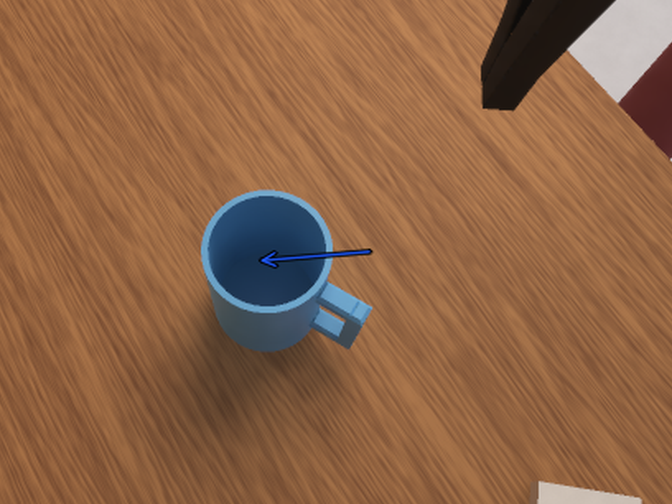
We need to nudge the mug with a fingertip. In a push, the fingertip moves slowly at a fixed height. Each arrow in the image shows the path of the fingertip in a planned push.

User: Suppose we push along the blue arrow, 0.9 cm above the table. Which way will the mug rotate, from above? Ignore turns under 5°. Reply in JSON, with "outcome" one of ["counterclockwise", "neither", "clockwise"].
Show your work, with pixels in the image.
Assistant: The push goes from [369, 251] to [262, 260].
In the image, it goes mostly left.
The center of mass is at [276, 285]. Projected to the push's height, it's at [275, 300].
The push's line passes above the center of mass.
Pushing left, above the center of mass, turns it counterclockwise.
Answer: {"outcome": "counterclockwise"}
